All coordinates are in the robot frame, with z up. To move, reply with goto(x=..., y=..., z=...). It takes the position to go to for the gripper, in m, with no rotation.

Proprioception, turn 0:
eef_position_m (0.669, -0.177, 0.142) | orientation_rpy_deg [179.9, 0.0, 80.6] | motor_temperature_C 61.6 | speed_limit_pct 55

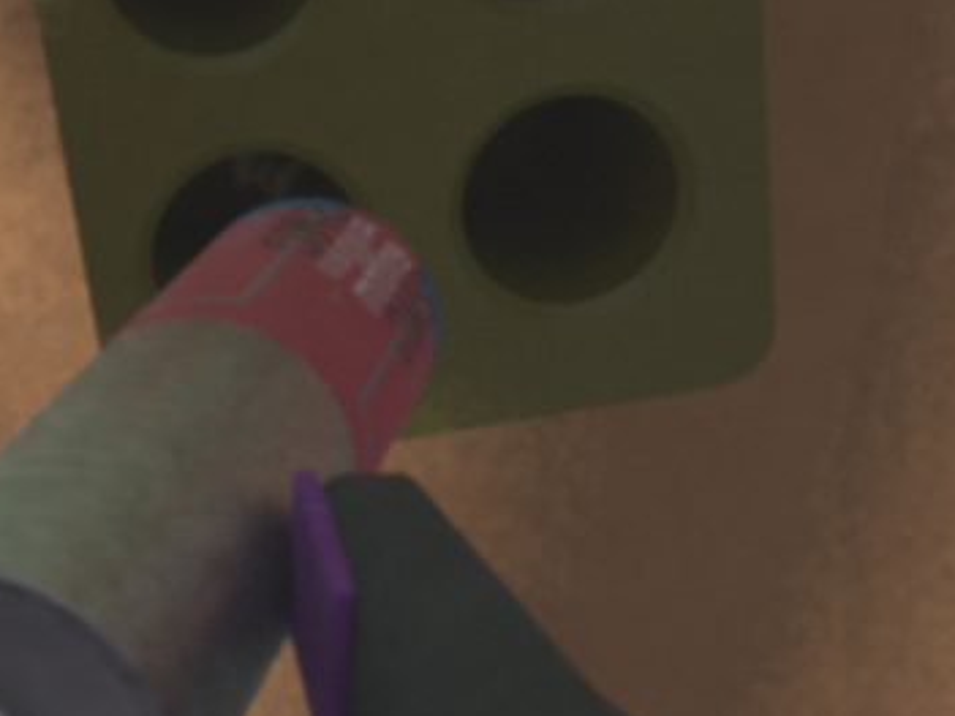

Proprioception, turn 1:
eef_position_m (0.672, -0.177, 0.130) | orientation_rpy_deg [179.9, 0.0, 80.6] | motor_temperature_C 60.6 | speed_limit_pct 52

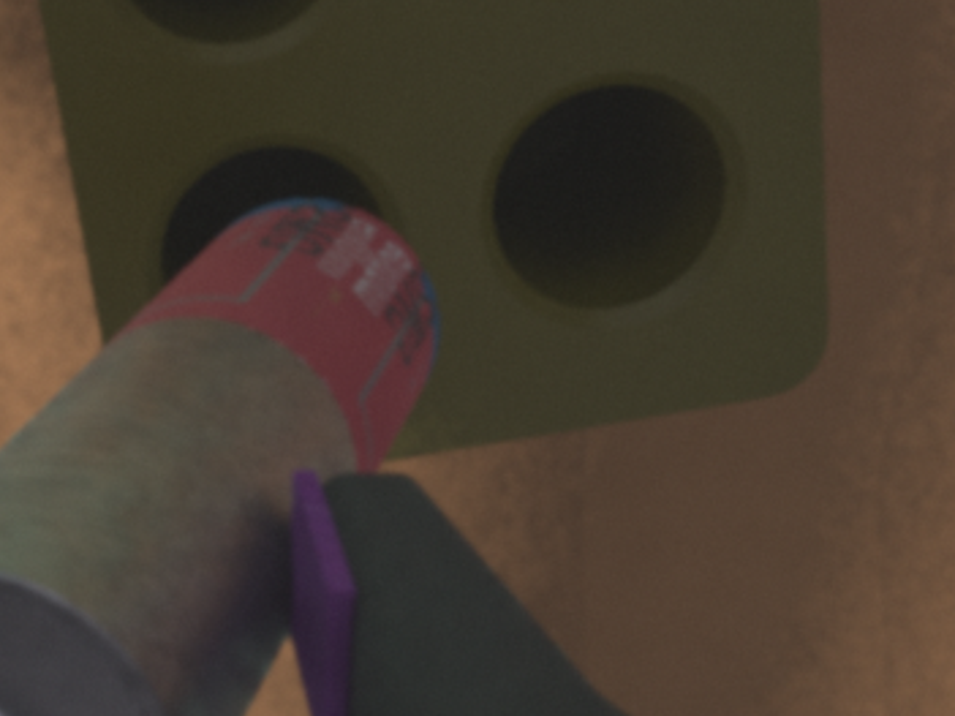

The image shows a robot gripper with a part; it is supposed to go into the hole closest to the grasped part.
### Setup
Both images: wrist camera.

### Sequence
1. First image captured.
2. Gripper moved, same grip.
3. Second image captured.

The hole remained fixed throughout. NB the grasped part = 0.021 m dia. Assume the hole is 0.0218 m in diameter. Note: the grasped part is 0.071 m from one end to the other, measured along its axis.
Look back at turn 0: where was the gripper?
(0.669, -0.177, 0.142)
